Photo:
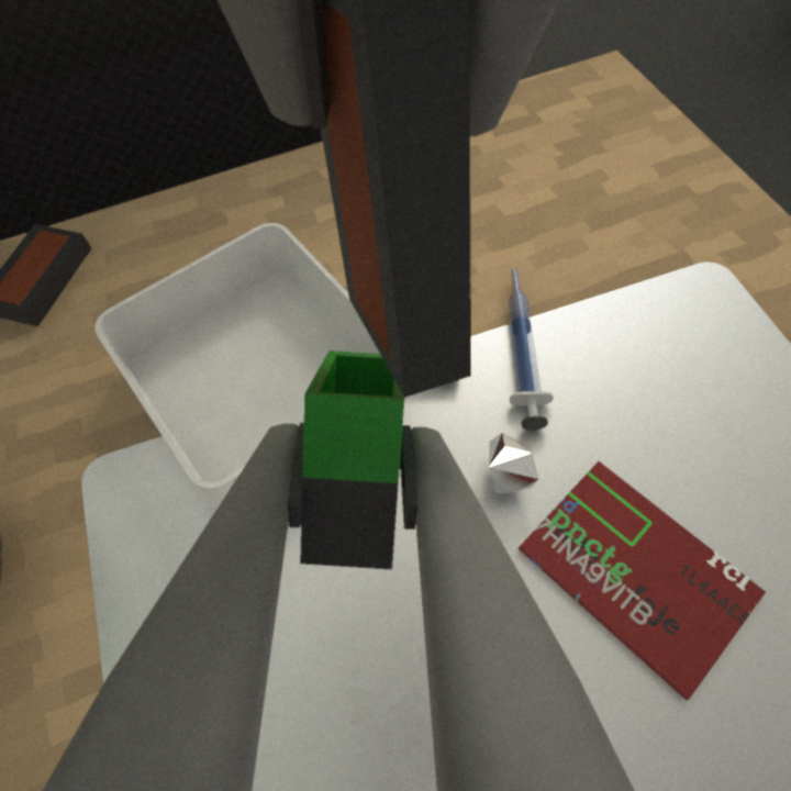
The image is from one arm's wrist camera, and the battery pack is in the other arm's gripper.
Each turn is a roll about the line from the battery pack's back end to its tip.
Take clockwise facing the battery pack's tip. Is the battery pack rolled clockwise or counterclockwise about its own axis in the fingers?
Clockwise
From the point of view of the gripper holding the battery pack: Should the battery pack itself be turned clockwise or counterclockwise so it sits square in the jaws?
Clockwise
